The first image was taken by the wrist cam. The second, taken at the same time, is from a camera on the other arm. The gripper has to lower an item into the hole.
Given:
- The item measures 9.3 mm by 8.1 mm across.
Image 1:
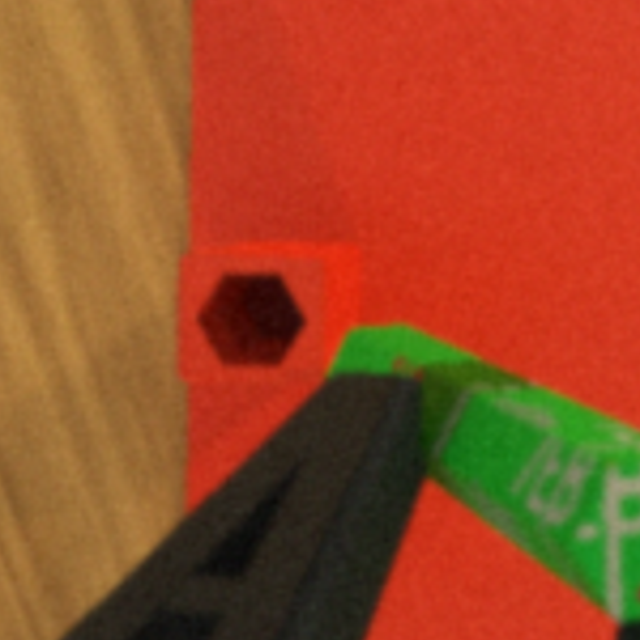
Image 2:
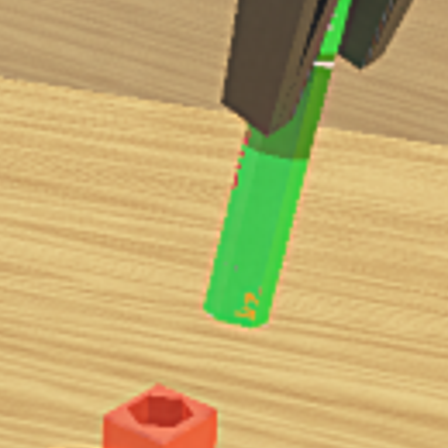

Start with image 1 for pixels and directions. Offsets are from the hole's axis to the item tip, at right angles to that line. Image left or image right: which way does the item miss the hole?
Image right

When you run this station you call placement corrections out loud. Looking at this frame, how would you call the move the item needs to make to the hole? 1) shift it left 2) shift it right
1

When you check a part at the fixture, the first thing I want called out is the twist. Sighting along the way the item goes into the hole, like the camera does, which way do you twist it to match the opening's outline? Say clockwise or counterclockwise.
clockwise

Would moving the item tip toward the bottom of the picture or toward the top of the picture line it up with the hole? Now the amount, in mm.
up, 3.9 mm

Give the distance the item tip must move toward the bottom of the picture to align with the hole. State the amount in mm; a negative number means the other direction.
-3.9

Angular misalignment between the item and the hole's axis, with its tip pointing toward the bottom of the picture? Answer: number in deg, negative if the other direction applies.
-2.4

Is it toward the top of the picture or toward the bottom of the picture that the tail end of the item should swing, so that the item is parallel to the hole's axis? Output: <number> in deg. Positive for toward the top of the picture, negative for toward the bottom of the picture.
2.4
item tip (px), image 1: x=380, y=373
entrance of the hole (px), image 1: x=251, y=320
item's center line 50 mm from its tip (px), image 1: x=571, y=487
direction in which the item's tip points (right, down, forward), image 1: [-0.42, -0.14, 0.90]
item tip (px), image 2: x=234, y=317
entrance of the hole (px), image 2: x=160, y=411
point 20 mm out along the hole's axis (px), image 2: x=164, y=282
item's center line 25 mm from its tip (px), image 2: x=278, y=142
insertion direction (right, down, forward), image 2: [-0.01, 0.85, 0.52]
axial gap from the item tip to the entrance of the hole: 11.5 mm
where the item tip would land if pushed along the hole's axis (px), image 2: x=230, y=388
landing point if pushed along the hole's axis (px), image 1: x=386, y=361
